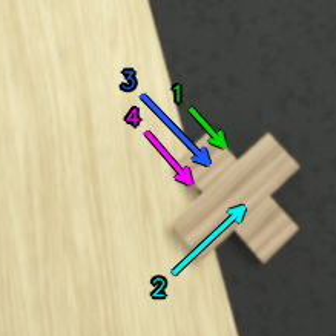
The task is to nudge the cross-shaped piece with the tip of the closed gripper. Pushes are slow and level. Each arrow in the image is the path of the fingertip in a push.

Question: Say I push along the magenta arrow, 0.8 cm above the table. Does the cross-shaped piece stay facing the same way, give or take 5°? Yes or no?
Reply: No
